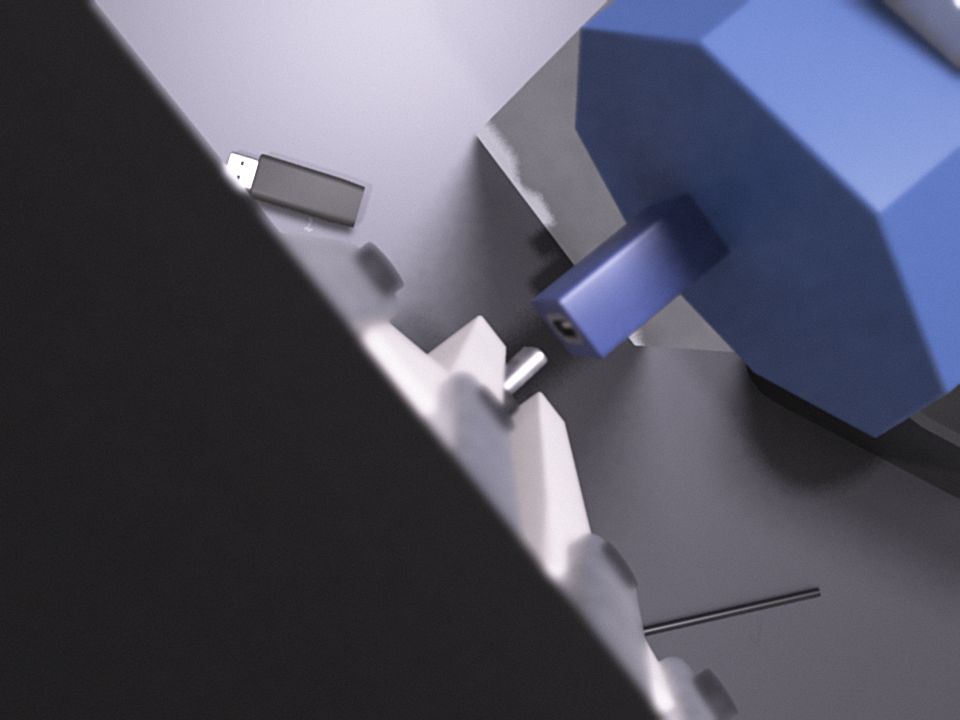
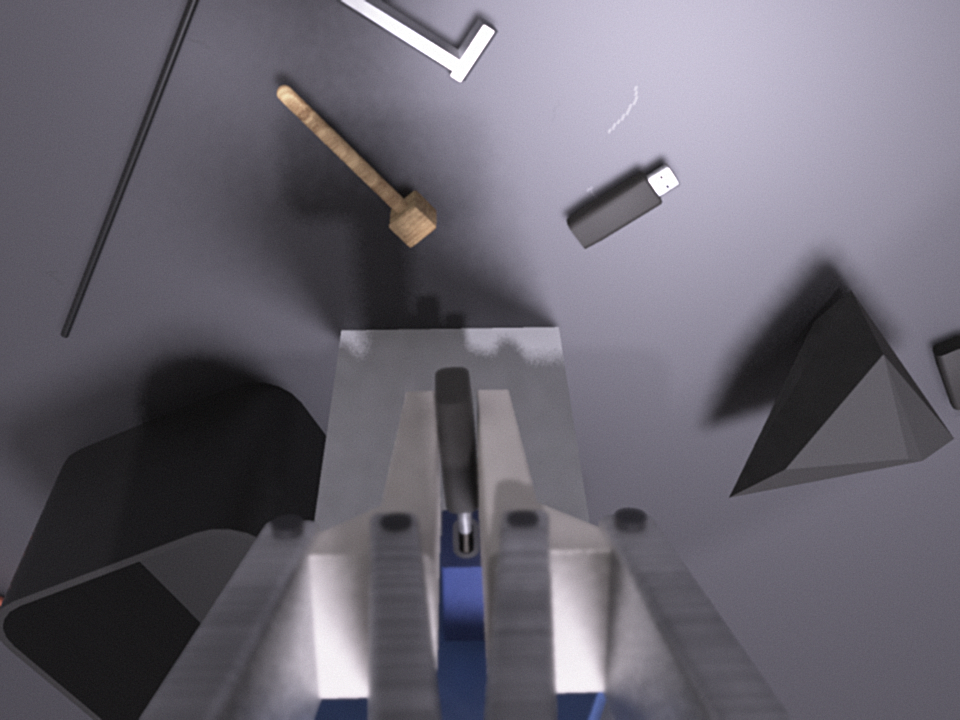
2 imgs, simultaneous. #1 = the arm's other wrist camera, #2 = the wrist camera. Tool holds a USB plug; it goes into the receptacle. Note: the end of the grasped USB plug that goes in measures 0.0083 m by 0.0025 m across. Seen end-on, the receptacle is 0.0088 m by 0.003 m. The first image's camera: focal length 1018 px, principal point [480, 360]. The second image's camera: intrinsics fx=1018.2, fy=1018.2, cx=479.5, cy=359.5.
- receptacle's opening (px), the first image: [564, 328]
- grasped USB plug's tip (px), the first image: [536, 353]
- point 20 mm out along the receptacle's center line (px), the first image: [451, 421]
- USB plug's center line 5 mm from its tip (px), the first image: [509, 377]
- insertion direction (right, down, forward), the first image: [0.77, -0.63, 0.12]
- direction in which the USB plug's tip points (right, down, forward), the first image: [0.73, -0.67, 0.12]
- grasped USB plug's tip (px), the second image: [465, 519]
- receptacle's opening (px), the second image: [466, 537]
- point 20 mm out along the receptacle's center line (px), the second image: [465, 463]
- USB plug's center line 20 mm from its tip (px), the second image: [457, 443]
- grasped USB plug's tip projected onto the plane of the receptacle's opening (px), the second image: [465, 537]
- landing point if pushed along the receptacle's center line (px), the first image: [565, 329]
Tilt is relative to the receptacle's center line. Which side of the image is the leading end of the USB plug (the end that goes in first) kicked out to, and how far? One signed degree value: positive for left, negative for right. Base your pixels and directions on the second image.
-3°
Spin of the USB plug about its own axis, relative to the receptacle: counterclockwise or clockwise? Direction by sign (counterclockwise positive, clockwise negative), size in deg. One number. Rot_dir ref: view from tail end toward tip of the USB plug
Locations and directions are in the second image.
0
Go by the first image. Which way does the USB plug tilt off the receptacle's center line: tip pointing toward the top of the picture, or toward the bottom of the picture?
up
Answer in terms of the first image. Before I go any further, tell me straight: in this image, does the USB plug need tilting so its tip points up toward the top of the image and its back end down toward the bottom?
No
